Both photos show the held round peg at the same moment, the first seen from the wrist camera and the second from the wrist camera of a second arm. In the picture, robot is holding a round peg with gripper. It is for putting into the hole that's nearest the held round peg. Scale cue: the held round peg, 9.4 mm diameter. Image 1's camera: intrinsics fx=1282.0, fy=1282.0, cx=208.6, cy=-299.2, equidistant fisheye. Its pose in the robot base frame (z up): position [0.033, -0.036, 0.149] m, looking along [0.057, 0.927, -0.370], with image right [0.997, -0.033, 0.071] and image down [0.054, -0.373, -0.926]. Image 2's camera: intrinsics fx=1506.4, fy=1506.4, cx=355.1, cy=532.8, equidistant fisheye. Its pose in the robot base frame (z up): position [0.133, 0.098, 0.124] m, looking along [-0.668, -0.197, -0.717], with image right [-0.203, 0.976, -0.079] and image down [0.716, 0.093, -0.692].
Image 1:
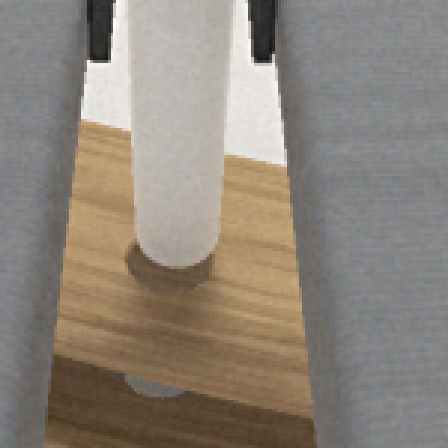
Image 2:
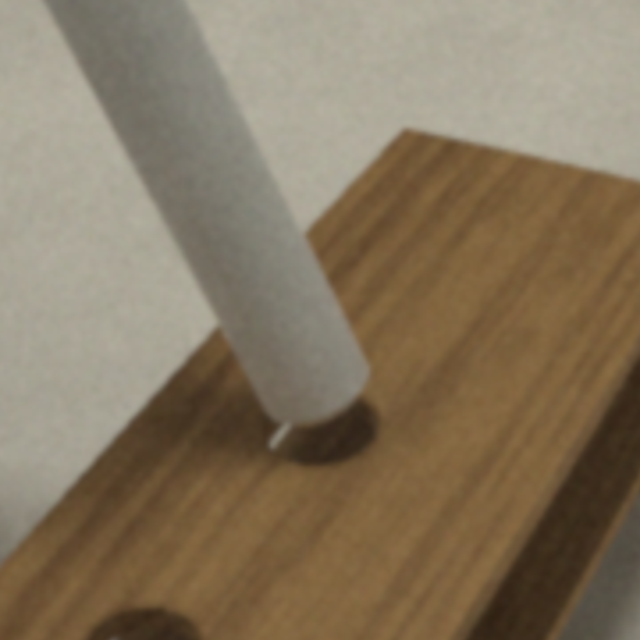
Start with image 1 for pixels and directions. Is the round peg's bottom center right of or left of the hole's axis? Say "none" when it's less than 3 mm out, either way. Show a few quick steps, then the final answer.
Bottom at x=177, y=234, hole at x=169, y=260
Gap along the axis ≈ 3.6 mm
Pushed straight in, it lands at x=175, y=256
Its miss has a component of 6.1 px right
Scale that way ≈ 8.64 px/mm
Offset = 6.1 / 8.64 = 0.7 mm
Answer: none
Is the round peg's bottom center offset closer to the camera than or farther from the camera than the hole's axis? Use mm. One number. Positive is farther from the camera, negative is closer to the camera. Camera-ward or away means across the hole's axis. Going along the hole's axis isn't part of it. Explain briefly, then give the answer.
Image 1: bottom at x=177, y=234, hole at x=169, y=260
Image 2: bottom at x=323, y=399, hole at x=321, y=424
Let g be the gap along the axis, d the offset away from image 1's camera, and s the offset to the right in image 1
s ≈ 0.7 mm
In image 1 it looks 3.0 mm out along the axis: 0.69 g + 0.73 d = 3.0
In image 2 it looks 2.1 mm out along the axis: 0.75 g - 0.24 d - 0.62 s = 2.1
Solving: g = 3.6 mm, d = 0.7 mm
Answer: 0.7
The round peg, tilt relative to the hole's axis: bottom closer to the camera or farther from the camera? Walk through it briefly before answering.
Bottom at x=177, y=234
30 mm back along its center line: x=179, y=104
If it were straight, that would be at x=194, y=29
The difference has a component of 62.1 px closer to the camera
At about 6.19 px/mm, that's 62.1 / 6.19 = 10.0 mm
Its back end leans asin(10.0 / 30) = 19° that way, so its bottom points farther from the camera
Answer: Farther
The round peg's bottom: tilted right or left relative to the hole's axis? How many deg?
Right, 2 degrees
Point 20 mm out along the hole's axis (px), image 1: x=179, y=133
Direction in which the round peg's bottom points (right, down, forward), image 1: [-0.02, 0.75, 0.66]
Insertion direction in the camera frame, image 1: [-0.07, 0.93, 0.37]
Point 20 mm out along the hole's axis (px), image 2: x=296, y=234
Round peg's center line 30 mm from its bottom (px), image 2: x=164, y=94
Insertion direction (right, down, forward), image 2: [0.08, 0.69, 0.72]
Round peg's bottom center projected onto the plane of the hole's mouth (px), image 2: x=327, y=431
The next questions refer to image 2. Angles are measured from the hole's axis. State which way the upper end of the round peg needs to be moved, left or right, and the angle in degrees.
Right, 17 degrees
